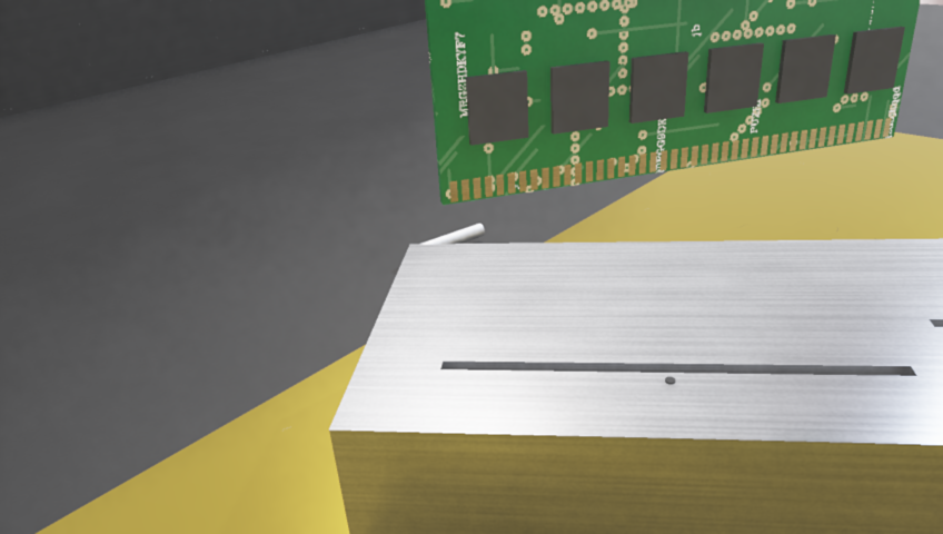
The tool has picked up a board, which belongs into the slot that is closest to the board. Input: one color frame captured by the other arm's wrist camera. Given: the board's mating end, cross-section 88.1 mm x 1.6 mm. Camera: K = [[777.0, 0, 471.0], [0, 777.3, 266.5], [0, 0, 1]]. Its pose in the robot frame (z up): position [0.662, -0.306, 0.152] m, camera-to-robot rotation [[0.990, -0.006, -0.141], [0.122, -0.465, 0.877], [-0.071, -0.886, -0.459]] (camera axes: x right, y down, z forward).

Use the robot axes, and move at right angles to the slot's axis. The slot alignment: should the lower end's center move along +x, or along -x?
-x

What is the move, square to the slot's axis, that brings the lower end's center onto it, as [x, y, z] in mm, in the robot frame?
[-1.2, -6.3, 0.0]

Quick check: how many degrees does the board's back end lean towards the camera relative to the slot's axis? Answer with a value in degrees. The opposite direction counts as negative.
-1

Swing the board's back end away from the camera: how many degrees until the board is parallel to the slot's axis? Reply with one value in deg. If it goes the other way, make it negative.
-1

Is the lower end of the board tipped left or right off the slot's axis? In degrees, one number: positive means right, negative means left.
-1

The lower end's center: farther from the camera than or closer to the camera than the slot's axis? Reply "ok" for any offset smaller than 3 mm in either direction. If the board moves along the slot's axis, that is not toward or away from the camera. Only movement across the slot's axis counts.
Farther

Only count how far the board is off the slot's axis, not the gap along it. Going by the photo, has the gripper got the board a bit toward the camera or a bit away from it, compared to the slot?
A bit away from the camera, 6 mm.

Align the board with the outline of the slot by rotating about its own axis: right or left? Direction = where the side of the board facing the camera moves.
Left

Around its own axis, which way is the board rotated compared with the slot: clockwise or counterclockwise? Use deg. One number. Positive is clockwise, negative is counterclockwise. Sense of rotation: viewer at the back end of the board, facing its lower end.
-22

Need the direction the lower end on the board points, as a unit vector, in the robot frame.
[-0.01, -0.02, -1.00]

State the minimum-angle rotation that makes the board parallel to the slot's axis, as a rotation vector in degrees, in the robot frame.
[1, -1, 0]
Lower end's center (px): [681, 168]
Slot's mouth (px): [667, 368]
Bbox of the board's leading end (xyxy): [452, 136, 884, 203]
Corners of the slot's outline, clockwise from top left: [446, 360], [906, 366], [913, 375], [443, 369]
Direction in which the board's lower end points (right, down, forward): [0.06, 0.89, 0.45]
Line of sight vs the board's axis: 71 deg
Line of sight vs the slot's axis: 55 deg
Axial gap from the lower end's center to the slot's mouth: 39 mm
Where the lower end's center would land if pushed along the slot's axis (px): [670, 349]
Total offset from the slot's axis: 6 mm
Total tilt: 1 deg
